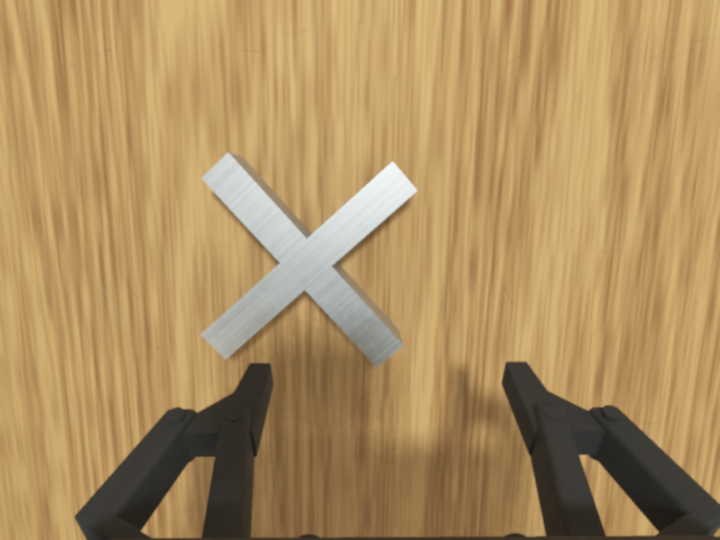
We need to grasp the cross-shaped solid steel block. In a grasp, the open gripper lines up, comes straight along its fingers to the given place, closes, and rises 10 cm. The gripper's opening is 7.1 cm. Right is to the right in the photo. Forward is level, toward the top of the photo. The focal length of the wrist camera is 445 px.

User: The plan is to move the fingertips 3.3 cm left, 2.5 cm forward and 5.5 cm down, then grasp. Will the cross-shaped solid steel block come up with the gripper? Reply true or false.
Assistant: true
